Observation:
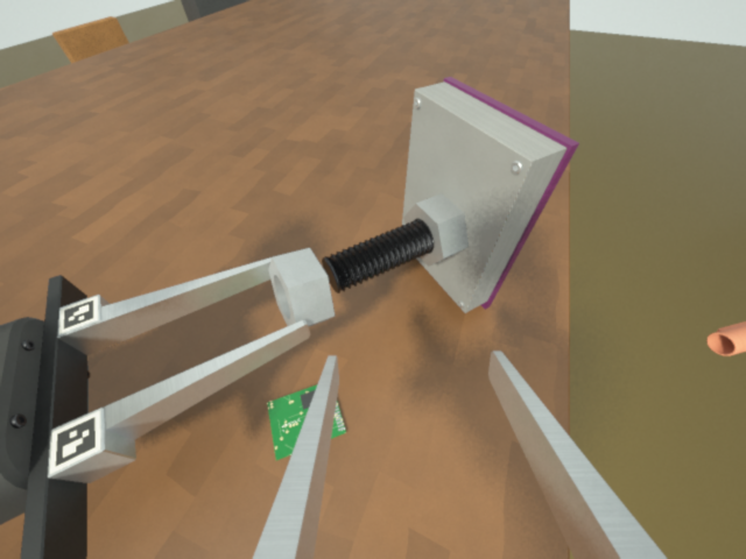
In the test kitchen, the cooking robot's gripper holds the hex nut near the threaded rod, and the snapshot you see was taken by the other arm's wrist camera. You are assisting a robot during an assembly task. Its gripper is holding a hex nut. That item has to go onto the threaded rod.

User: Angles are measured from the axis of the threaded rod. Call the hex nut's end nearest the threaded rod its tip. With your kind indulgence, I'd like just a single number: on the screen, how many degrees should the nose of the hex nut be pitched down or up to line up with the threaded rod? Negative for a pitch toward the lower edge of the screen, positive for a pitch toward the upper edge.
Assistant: +6.0°
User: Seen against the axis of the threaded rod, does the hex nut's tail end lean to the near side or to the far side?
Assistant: near side
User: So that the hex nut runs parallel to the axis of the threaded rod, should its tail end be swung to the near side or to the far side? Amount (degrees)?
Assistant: far side, 8.5°
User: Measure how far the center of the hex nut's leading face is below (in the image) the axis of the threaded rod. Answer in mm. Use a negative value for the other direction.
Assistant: 3
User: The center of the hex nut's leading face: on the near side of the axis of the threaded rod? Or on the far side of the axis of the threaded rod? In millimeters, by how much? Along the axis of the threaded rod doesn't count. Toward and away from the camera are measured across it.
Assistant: Can't tell exactly from this view: probably between 12 mm to the near side and 3 mm to the far side. A closer look or another angle would help.
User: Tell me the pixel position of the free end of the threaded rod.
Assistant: [329, 276]
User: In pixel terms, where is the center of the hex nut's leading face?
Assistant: [317, 286]
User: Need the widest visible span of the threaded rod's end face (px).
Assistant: 37 px
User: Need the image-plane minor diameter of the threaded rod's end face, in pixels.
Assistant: 7 px
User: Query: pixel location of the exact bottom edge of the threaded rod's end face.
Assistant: [337, 293]
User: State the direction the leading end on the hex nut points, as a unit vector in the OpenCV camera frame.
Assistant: [0.85, -0.28, 0.45]
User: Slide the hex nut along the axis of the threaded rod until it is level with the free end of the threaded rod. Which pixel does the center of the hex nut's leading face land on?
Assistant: [333, 279]
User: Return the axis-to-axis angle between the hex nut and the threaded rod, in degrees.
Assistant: 10.4°
